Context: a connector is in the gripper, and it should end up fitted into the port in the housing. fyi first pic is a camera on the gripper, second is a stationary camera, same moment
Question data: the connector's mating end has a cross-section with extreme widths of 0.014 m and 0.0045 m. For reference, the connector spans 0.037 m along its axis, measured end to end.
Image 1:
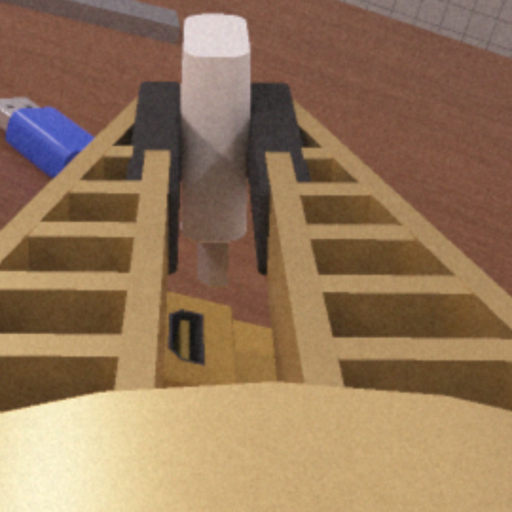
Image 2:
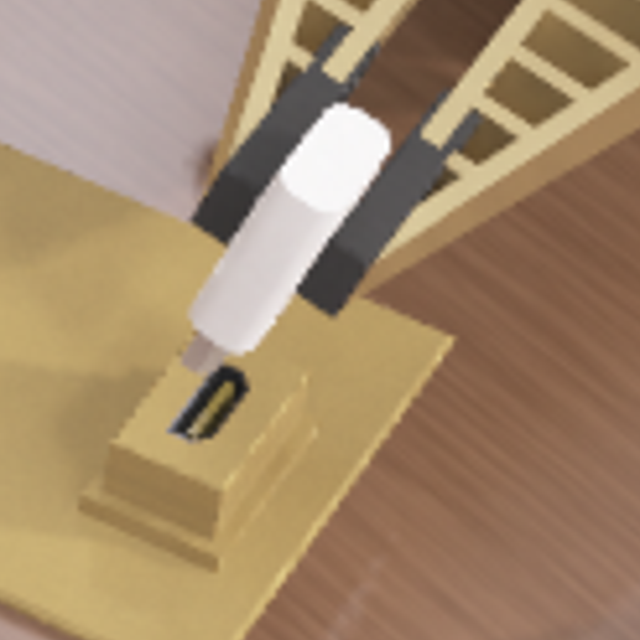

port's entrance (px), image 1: (186, 334)
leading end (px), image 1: (211, 263)
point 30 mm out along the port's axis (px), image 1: (239, 163)
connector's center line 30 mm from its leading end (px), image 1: (215, 82)
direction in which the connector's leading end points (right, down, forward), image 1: [-0.01, 0.92, 0.39]
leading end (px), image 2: (216, 342)
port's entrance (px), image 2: (212, 404)
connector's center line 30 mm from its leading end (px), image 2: (312, 195)
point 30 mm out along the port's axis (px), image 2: (245, 242)
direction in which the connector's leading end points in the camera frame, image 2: [-0.26, 0.54, 0.80]
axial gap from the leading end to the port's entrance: 12.4 mm
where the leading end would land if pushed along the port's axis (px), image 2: (203, 408)
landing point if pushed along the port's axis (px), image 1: (190, 331)

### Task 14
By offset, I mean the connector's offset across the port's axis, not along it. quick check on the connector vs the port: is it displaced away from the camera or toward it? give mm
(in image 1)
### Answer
away from the camera, 1.4 mm

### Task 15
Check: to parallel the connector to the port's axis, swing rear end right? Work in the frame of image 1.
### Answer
yes

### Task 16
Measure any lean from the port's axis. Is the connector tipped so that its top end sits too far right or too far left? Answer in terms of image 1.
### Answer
left

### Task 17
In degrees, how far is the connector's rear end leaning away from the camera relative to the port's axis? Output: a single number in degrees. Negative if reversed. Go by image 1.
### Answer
-6

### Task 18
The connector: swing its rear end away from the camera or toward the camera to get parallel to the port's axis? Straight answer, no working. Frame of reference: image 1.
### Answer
away

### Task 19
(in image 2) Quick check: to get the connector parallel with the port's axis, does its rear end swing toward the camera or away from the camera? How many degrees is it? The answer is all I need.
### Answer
away, 1°

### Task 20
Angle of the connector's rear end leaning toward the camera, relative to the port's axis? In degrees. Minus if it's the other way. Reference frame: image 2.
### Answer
1
